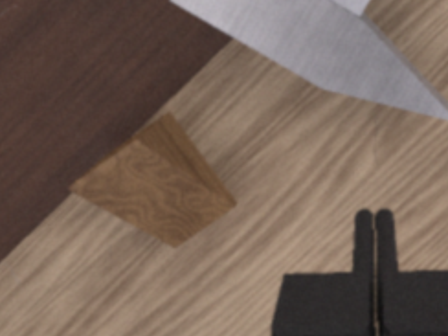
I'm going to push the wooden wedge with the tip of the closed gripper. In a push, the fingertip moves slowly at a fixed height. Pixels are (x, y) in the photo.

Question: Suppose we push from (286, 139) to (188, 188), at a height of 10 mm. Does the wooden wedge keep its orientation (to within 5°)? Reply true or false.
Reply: false
